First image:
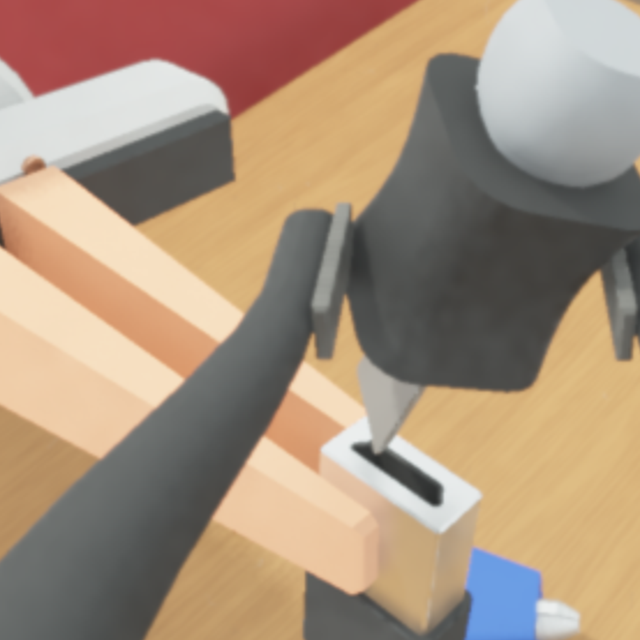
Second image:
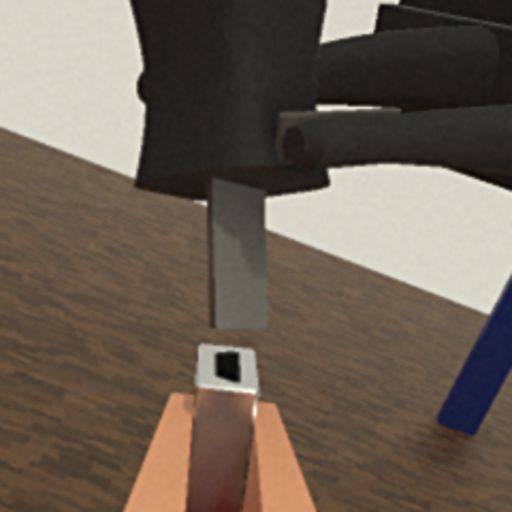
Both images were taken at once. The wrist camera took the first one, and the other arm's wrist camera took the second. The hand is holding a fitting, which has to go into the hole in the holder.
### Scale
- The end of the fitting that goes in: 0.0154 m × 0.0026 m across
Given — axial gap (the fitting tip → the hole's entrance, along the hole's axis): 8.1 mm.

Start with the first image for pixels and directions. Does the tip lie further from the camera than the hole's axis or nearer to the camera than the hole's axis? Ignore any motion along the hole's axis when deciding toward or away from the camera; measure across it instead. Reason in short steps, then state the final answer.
The first image: tip at (373, 411), hole at (400, 469)
The second image: tip at (236, 329), hole at (227, 365)
Let g be the gap along the axis, d the offset away from the first image's camera, and s the offset to the right in the first image
s ≈ -4.7 mm
In the first image it looks 7.7 mm out along the axis: 0.68 g + 0.73 d + 0.02 s = 7.7
In the second image it looks 6.0 mm out along the axis: 0.95 g - 0.2 d + 0.23 s = 6.0
Solving: g = 8.1 mm, d = 3.1 mm
Final answer: further
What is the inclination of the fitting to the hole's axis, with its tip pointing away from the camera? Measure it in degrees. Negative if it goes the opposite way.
5
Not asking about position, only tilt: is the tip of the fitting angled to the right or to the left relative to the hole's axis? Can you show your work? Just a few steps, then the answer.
Tip at (373, 411)
50 mm back along its center line: (533, 150)
If it were straight, that would be at (400, 98)
The difference has a component of 137.3 px to the right
At about 8.67 px/mm, that's 137.3 / 8.67 = 15.8 mm
Its rear end leans asin(15.8 / 50) = 18° that way, so its tip points to the left
Final answer: left
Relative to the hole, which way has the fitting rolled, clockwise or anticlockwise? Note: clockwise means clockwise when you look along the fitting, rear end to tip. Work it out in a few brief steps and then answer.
Across its tip, its midline runs from (365, 410) to (381, 412)
Matched to the hole, that would run from (367, 415) to (378, 407)
So it's rolled about 35° clockwise
Final answer: clockwise
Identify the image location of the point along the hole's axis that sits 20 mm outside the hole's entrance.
(412, 366)
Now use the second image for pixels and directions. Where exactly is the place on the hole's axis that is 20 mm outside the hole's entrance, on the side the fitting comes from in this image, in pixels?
(242, 248)
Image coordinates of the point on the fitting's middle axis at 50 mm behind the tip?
(229, 13)
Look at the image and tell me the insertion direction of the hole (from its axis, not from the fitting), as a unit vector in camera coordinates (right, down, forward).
[-0.10, 0.94, 0.33]
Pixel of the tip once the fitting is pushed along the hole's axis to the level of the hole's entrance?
(230, 376)
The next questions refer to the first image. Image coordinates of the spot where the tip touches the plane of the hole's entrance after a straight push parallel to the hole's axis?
(369, 451)
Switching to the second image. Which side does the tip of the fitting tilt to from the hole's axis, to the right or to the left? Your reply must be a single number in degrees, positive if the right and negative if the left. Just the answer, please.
9
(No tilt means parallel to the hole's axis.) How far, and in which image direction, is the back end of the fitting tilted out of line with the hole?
9° to the left
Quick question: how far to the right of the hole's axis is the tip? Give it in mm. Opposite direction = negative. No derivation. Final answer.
0.7
